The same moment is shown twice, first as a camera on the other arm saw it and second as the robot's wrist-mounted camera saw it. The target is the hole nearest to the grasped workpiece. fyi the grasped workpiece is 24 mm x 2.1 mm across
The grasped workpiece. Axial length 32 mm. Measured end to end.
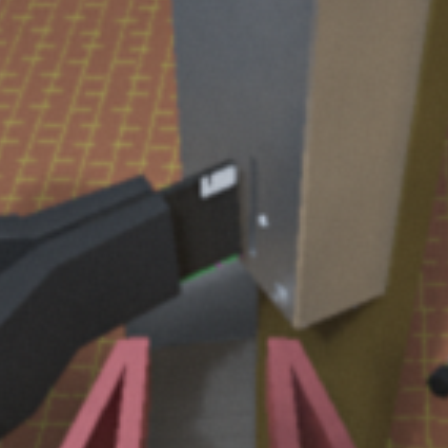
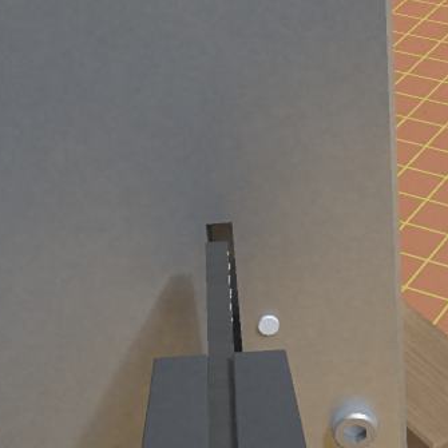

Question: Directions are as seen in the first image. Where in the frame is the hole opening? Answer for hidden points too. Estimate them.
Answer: (253, 209)

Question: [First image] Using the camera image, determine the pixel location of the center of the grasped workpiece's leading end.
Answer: (237, 209)

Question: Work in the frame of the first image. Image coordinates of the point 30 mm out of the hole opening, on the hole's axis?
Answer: (117, 260)

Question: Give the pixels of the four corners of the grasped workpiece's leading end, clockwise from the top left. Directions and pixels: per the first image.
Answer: (231, 158), (237, 164), (242, 255), (237, 249)

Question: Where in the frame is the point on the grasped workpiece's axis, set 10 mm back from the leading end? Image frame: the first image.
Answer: (193, 228)

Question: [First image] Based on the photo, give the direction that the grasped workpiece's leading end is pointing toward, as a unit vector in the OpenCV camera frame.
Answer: [0.87, -0.43, 0.23]

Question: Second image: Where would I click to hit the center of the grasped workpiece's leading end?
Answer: (222, 339)

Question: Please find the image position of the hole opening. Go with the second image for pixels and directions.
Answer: (228, 327)

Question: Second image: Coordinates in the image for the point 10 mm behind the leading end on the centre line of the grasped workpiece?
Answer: (225, 414)

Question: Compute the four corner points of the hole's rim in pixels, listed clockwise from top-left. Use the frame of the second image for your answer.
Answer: (205, 224), (232, 222), (248, 423), (224, 425)

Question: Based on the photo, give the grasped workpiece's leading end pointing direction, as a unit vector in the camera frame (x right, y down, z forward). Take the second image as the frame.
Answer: [-0.06, -0.44, 0.90]

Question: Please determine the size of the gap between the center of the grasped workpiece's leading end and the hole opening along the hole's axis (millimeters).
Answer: 3.3 mm

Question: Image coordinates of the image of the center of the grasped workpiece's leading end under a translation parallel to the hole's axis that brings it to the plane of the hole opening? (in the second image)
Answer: (222, 318)

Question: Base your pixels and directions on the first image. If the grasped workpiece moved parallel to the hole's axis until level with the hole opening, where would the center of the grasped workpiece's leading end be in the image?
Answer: (252, 203)

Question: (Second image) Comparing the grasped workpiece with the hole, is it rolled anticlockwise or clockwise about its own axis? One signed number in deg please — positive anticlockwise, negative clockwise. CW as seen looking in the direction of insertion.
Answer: -1

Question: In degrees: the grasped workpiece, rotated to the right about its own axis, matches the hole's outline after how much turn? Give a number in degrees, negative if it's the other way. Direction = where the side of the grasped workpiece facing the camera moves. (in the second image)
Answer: -1

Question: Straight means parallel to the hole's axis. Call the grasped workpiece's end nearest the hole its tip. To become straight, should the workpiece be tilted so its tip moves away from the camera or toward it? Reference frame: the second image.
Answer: It should be tilted so its tip moves away from the camera.

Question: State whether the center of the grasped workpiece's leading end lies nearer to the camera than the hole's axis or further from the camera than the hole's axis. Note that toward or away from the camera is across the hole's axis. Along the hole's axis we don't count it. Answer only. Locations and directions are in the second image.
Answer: nearer

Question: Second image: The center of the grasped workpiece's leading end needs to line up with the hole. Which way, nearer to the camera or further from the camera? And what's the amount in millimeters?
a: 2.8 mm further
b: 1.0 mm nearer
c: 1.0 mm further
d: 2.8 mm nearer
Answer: c

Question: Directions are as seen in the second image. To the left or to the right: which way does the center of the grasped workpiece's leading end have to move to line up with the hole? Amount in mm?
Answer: right, 0.6 mm
